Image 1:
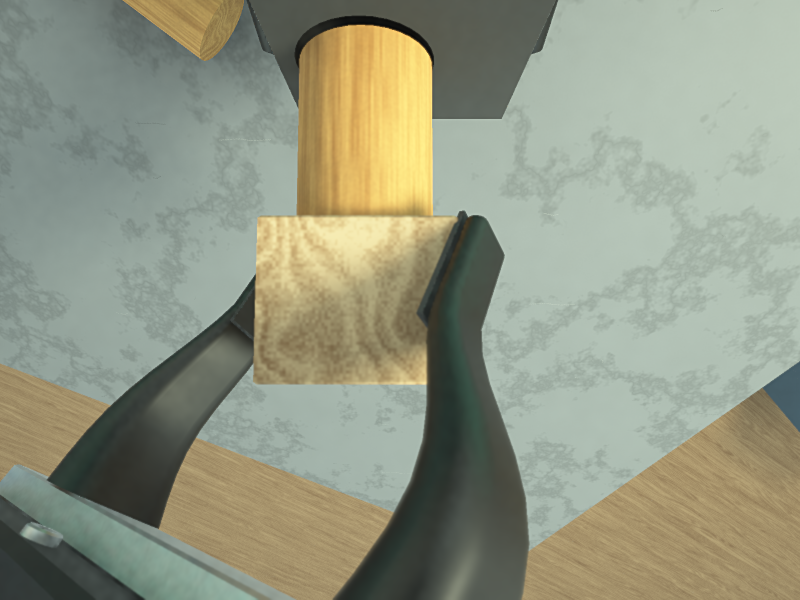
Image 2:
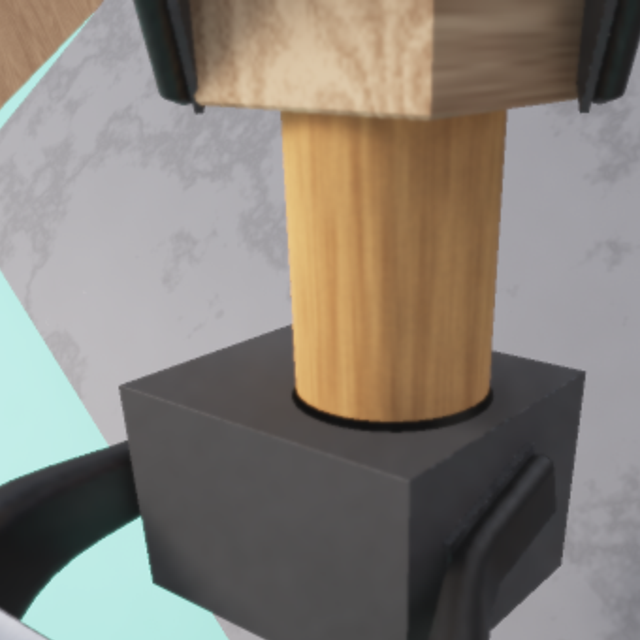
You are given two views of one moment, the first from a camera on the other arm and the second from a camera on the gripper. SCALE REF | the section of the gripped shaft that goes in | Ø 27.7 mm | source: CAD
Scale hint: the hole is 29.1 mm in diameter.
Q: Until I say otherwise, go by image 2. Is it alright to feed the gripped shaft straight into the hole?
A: Yes. It's lined up and straight, so guide it straight in.

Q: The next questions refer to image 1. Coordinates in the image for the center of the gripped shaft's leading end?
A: [366, 69]

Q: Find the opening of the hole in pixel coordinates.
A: [365, 63]

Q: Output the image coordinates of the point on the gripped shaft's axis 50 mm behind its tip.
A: [364, 305]

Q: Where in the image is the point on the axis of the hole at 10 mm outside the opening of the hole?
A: [364, 109]

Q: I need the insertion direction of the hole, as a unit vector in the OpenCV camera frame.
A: [0.00, -1.00, 0.08]

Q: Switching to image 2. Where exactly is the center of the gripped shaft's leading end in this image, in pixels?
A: [392, 383]

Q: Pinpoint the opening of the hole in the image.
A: [392, 392]

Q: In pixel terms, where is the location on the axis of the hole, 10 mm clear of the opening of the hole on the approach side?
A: [392, 323]

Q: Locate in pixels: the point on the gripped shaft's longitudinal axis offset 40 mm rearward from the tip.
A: [393, 63]

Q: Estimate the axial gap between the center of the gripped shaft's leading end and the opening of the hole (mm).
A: 1 mm

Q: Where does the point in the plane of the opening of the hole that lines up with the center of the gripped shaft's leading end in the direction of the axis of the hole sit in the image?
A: [392, 390]

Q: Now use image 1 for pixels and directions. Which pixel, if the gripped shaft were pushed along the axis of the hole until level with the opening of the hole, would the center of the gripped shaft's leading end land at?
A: [366, 64]

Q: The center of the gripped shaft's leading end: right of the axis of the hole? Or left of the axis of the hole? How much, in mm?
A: 0 mm
